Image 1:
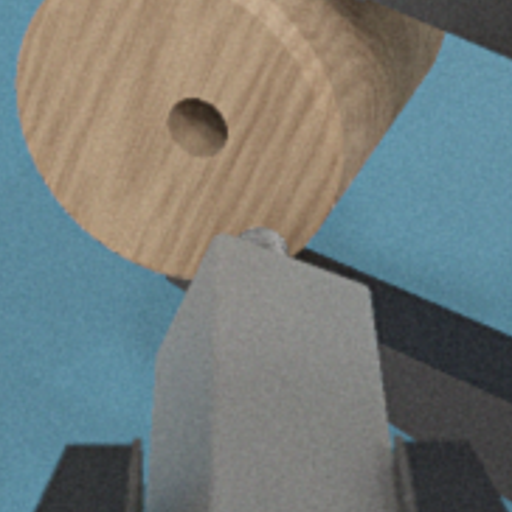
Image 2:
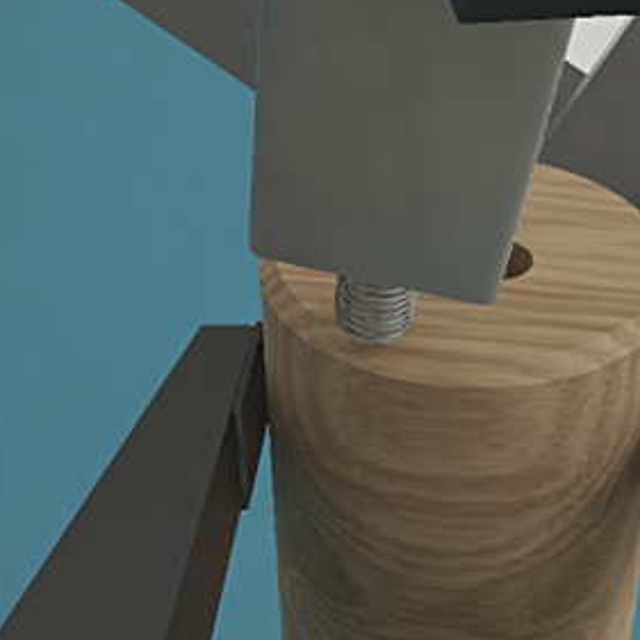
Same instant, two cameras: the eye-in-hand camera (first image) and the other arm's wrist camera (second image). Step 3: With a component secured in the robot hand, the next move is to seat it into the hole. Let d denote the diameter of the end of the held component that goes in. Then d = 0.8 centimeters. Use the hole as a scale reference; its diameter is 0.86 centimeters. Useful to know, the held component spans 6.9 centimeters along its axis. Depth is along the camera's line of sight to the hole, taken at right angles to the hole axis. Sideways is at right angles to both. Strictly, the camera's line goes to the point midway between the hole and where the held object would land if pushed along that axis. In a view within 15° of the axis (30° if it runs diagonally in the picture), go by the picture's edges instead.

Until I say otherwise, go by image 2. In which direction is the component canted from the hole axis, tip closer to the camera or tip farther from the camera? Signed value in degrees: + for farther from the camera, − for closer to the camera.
+21
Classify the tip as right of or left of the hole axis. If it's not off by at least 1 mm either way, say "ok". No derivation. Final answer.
Left
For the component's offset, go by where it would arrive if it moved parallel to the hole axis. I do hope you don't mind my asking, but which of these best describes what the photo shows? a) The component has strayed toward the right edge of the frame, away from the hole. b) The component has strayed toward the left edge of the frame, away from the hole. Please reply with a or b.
b
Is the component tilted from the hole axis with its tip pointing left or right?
Left
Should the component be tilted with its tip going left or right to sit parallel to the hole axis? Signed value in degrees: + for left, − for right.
-7
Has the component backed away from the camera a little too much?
No
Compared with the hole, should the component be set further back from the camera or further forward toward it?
Further back
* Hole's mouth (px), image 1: (197, 127)
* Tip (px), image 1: (259, 251)
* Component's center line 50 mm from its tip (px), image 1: (267, 493)
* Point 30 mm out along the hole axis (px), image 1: (92, 232)
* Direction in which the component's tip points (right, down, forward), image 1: [-0.04, -0.47, 0.88]
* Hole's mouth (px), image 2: (495, 258)
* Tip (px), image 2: (373, 312)
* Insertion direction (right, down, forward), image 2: [-0.03, 0.91, 0.42]
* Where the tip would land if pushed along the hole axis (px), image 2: (373, 328)
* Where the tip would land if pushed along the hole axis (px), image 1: (264, 244)
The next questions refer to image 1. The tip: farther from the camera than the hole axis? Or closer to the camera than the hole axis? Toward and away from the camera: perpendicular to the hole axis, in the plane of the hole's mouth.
Farther
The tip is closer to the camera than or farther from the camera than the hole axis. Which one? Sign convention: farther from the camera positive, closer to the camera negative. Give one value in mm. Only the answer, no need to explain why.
+7.3
